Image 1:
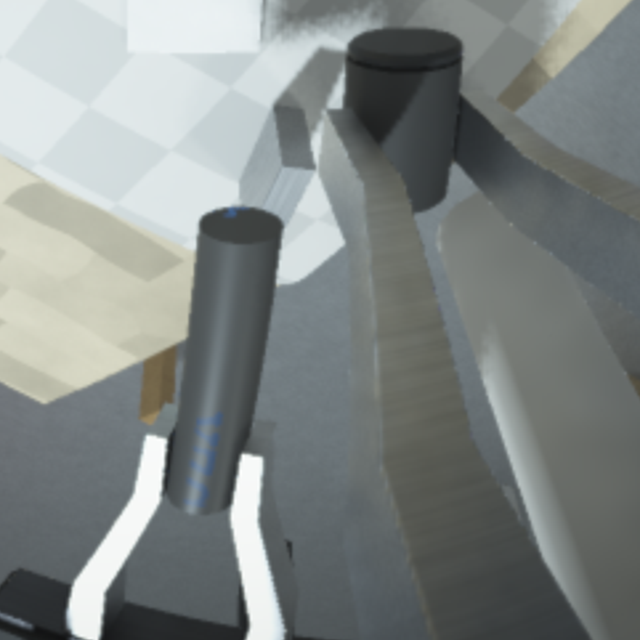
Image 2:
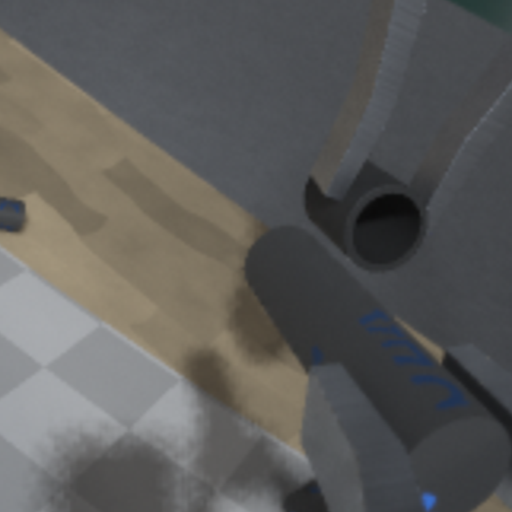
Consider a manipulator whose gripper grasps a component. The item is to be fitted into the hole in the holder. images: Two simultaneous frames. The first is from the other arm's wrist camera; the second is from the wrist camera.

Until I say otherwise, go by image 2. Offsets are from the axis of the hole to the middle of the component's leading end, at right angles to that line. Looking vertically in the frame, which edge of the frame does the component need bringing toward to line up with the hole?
The top edge
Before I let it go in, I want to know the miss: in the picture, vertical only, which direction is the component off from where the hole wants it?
Down
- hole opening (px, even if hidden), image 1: (390, 191)
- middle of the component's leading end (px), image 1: (241, 224)
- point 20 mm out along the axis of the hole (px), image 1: (379, 270)
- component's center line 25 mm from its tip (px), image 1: (230, 312)
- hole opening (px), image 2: (387, 229)
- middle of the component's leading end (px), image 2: (283, 263)
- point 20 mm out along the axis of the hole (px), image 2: (420, 255)
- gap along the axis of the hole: 12.1 mm
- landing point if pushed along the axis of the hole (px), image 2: (268, 246)
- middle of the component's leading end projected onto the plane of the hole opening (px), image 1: (244, 177)
